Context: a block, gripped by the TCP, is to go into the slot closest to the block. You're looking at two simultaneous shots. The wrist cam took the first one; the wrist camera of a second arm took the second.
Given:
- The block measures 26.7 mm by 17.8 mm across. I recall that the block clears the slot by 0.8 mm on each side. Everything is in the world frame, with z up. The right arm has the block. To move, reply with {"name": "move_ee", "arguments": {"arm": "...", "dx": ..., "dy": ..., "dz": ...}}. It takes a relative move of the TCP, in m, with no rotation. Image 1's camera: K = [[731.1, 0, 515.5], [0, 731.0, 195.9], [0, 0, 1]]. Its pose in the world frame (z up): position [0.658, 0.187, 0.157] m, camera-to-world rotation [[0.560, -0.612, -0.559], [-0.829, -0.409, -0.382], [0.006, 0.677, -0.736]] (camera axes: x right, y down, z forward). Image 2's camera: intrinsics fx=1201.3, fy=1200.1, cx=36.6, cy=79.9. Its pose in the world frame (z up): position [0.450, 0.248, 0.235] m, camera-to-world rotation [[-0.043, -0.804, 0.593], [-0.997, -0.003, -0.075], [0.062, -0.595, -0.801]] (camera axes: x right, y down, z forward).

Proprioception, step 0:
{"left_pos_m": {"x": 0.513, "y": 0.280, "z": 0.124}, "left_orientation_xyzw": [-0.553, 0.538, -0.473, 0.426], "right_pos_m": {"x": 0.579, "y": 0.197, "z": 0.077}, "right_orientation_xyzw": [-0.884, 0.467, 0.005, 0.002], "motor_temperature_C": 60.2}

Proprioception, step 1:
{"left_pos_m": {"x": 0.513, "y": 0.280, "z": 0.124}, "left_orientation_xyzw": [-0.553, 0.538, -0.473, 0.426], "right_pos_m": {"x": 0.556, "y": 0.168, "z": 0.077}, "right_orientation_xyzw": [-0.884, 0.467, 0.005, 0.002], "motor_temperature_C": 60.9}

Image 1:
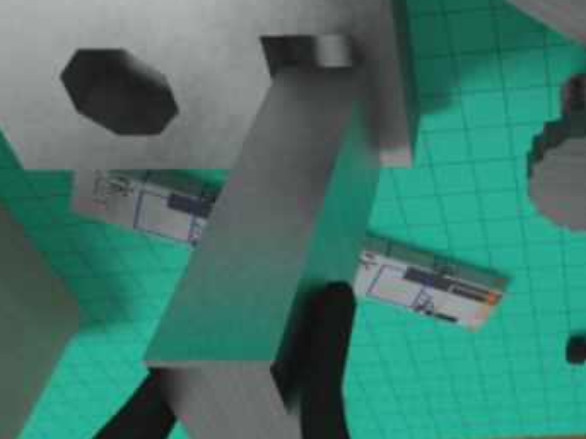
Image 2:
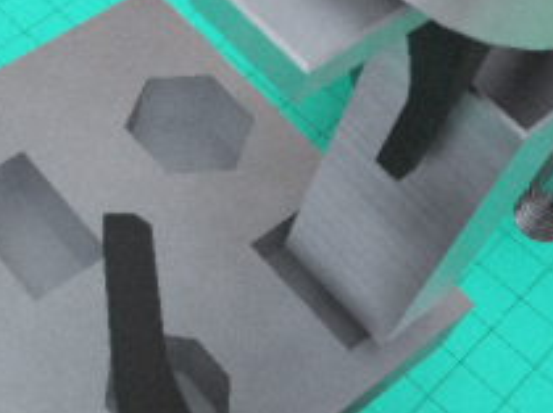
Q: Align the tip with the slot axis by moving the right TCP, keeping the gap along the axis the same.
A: {"name": "move_ee", "arguments": {"arm": "right", "dx": 0.002, "dy": 0.005, "dz": 0.000}}

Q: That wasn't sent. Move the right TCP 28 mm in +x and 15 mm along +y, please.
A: {"name": "move_ee", "arguments": {"arm": "right", "dx": 0.028, "dy": 0.015, "dz": 0.000}}
